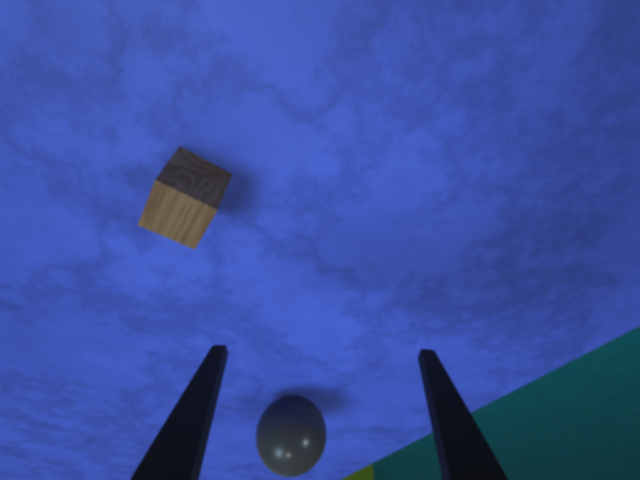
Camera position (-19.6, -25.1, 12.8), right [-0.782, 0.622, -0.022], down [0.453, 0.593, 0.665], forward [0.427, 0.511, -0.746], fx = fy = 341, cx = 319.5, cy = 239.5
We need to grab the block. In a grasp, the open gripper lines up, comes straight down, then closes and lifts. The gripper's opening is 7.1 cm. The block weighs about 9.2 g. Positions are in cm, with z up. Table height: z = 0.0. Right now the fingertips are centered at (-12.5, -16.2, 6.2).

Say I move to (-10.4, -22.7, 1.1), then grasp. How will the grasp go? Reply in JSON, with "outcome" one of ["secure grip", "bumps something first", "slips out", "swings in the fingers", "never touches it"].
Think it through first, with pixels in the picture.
Open fingertips: (100, 183) and (272, 185)
Their height above the table: 1.1 cm
Way in: clear.
The fingers overlap it by 1.5 cm from their tips.
Width at the pads: 2.9 cm
Once gripped, the pads press on it about 10° from head-on.
Weight: about 9.2 g
Center of mass: (187, 198), 0.6 cm horizontally from the middle of where it's gripped
The pads can hold that.
Answer: {"outcome": "secure grip"}

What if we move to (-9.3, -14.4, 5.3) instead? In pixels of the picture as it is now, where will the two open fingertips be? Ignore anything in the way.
(213, 370) and (369, 373)

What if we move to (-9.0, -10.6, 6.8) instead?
(263, 434) and (411, 437)

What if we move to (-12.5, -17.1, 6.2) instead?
(207, 337) and (407, 342)

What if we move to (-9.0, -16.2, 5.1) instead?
(179, 352) and (342, 355)

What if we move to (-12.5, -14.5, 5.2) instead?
(262, 344) and (433, 347)

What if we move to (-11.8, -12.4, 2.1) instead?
(291, 312) and (426, 315)

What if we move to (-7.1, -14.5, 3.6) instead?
(194, 350) and (330, 353)
